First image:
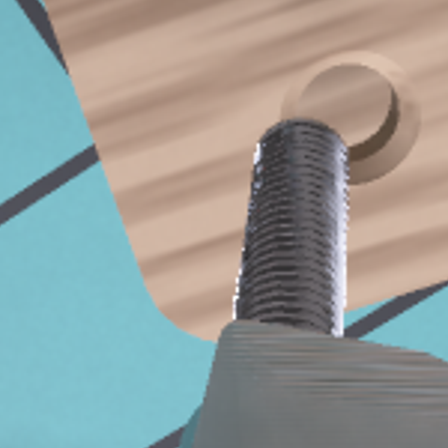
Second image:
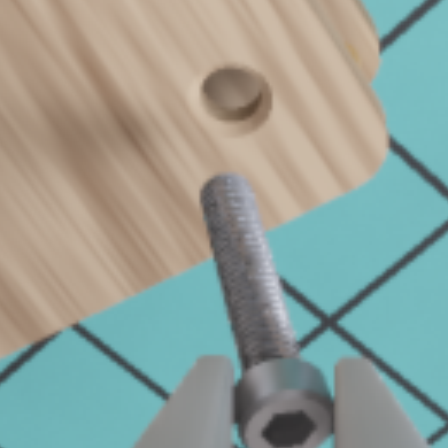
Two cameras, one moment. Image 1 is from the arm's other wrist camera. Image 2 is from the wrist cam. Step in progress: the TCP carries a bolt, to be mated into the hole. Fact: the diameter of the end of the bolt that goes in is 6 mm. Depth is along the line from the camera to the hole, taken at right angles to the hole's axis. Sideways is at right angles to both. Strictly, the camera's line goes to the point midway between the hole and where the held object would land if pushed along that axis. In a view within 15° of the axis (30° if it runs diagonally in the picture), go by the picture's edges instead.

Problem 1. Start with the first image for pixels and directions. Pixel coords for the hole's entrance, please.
(350, 118)
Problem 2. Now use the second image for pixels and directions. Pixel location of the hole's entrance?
(230, 100)
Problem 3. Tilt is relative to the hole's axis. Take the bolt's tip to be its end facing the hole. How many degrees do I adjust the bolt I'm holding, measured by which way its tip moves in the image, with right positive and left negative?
12°
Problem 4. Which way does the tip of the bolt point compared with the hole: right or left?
Left
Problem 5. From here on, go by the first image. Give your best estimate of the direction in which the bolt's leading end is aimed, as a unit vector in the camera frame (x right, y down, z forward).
[0.18, -0.49, 0.85]
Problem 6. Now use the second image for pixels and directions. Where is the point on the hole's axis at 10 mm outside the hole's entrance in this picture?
(226, 143)
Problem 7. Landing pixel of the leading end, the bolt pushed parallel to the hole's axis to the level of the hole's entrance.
(229, 138)
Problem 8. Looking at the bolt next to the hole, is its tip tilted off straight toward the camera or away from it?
Its tip is tilted off toward the camera.
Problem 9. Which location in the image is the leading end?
(225, 192)
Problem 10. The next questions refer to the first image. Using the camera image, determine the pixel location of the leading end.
(302, 157)
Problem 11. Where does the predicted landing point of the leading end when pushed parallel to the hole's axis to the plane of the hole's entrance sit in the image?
(281, 104)
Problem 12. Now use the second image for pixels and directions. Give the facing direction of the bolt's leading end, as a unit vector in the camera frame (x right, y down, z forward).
[-0.18, -0.50, 0.84]
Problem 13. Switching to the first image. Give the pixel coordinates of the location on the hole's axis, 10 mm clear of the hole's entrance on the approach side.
(372, 163)
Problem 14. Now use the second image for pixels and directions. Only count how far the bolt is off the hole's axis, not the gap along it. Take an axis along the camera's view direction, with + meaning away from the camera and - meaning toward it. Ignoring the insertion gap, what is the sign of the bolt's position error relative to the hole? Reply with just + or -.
+
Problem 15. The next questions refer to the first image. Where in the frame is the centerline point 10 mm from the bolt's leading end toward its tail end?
(295, 236)
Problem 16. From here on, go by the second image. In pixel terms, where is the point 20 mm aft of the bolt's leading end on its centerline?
(257, 312)
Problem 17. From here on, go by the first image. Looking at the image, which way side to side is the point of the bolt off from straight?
Right
